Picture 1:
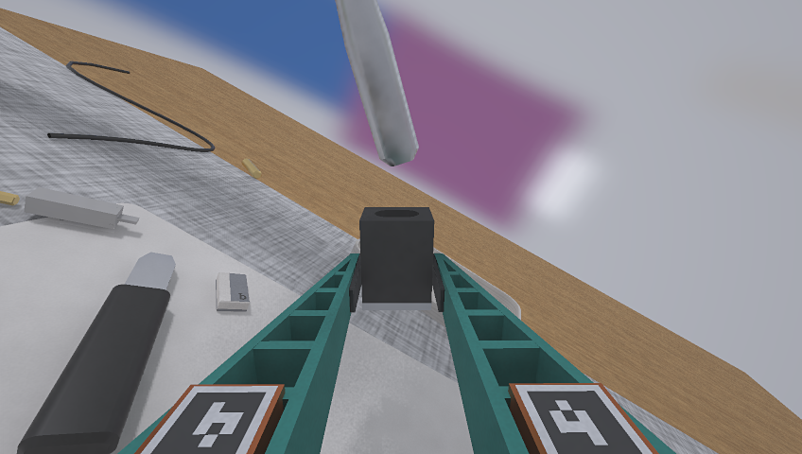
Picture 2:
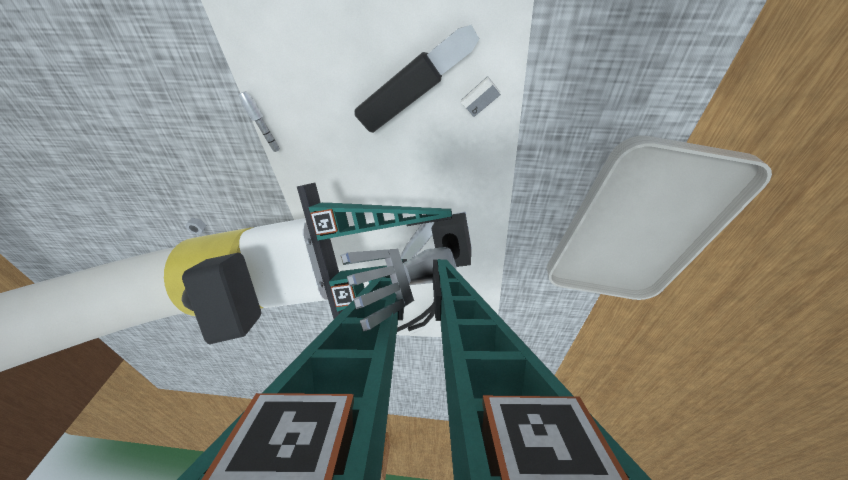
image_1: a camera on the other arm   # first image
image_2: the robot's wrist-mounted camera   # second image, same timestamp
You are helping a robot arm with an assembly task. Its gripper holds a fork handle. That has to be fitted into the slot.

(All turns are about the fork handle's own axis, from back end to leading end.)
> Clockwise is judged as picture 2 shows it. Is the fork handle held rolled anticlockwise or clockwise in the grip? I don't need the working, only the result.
Anticlockwise
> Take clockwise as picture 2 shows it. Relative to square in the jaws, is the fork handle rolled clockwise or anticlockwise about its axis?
Anticlockwise
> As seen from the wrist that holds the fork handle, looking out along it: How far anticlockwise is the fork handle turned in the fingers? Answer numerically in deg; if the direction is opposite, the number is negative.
19
